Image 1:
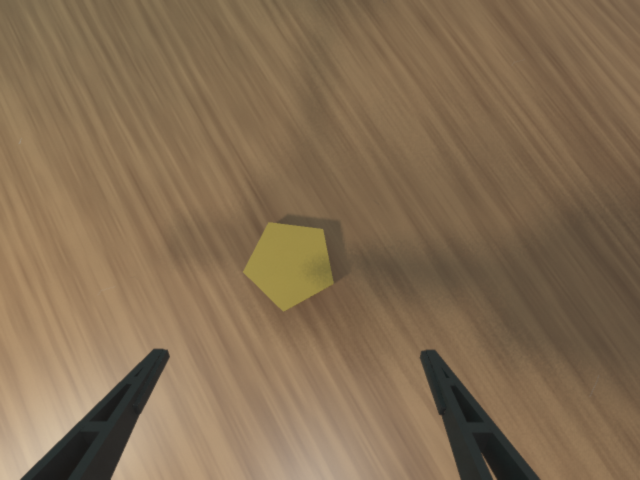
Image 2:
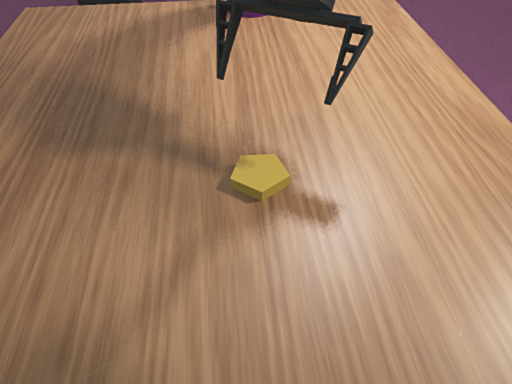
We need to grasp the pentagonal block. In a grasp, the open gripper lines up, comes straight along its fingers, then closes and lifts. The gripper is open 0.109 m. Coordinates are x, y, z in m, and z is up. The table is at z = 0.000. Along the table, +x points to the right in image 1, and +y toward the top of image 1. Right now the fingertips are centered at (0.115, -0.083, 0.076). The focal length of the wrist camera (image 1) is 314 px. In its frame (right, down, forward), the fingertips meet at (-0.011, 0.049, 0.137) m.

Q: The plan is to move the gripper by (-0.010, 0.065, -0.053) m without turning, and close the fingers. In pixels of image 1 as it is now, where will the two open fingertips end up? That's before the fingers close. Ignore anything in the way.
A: (201, 231) and (372, 232)

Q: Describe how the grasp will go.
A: The fingers miss it, and close on air.

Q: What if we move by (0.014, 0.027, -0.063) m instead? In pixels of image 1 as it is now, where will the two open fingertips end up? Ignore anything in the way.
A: (239, 292) and (407, 293)

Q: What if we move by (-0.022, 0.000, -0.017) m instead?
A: (139, 346) and (363, 347)
